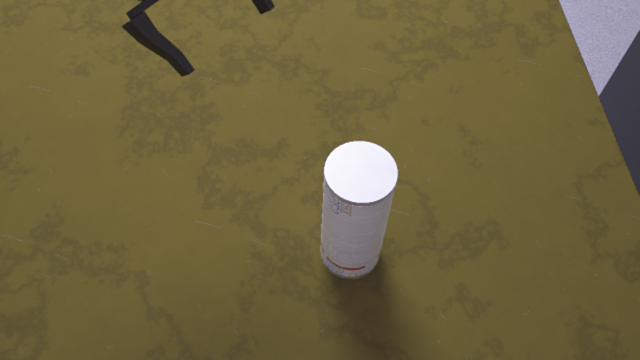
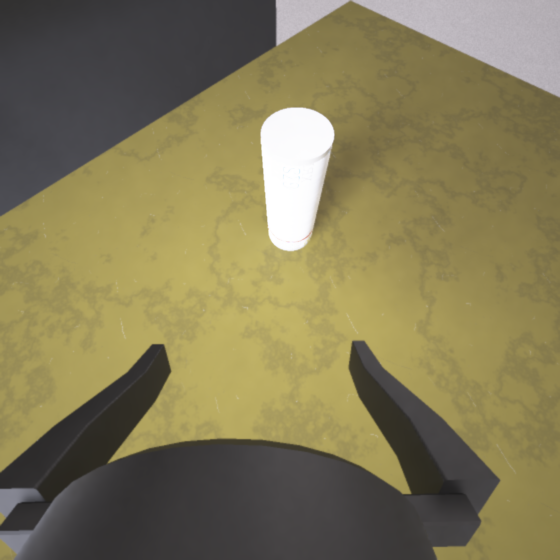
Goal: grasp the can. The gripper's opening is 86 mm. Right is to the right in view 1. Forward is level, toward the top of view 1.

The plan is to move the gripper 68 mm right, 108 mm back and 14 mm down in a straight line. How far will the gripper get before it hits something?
All the way
